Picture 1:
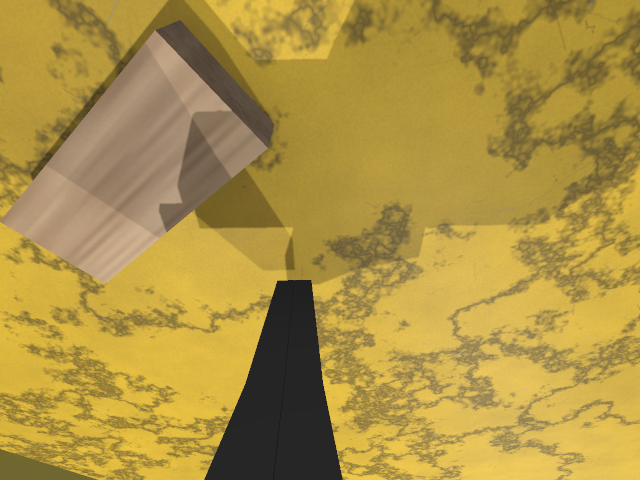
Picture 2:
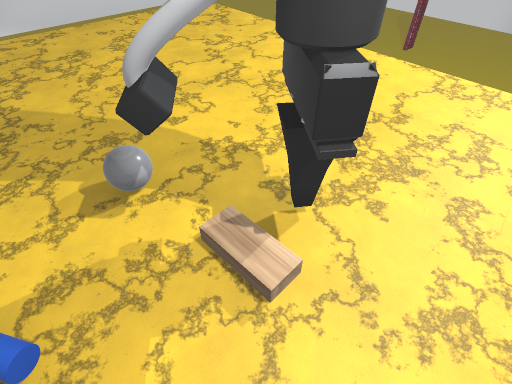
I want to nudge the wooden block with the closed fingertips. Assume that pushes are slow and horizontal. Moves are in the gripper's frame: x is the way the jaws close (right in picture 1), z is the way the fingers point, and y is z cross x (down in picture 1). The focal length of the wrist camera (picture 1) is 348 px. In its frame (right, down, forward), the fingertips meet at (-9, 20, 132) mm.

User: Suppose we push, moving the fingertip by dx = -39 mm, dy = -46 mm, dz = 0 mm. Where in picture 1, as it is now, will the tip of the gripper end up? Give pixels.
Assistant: (155, 186)

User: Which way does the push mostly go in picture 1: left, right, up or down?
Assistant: left

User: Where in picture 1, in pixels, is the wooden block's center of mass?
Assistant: (136, 173)

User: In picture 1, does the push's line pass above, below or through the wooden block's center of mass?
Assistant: Through it

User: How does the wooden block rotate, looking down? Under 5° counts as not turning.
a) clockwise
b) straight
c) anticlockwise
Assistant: b

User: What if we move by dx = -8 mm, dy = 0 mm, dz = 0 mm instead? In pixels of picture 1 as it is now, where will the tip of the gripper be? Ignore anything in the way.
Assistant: (274, 292)
